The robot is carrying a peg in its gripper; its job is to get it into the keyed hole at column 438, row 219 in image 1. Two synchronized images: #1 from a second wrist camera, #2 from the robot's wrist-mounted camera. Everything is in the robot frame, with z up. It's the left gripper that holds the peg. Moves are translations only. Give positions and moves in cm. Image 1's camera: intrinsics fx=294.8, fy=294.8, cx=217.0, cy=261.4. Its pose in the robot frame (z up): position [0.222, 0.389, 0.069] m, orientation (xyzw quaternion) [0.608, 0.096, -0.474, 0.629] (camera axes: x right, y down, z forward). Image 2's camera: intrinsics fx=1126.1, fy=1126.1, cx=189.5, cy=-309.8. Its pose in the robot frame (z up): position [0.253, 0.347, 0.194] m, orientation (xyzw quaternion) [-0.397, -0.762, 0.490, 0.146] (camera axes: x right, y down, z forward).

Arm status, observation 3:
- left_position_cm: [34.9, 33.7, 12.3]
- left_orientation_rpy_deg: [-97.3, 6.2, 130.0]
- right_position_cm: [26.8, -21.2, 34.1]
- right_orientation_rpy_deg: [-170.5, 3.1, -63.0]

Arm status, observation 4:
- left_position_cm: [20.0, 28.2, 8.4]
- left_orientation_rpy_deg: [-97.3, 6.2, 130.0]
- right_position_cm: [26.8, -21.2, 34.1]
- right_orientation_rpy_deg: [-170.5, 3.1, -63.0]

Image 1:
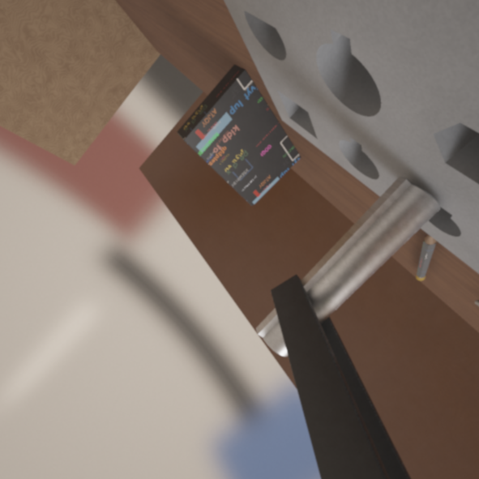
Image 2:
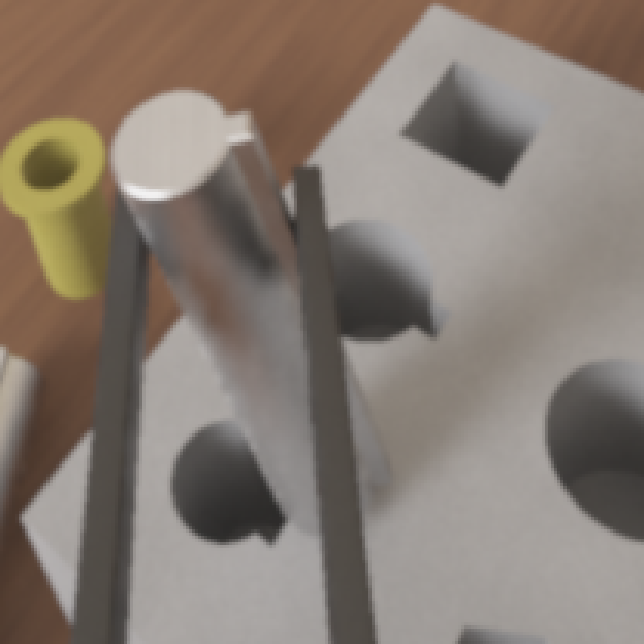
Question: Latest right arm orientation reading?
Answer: [-170.5, 3.1, -63.0]
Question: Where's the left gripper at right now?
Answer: [20.0, 28.2, 8.4]
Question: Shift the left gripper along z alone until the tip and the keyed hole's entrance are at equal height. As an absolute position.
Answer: [20.0, 28.2, 8.3]
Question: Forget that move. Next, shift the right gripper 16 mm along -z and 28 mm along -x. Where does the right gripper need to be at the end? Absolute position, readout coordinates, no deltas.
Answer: [24.0, -21.2, 32.5]
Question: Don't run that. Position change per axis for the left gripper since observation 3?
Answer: [-14.9, -5.5, -3.9]
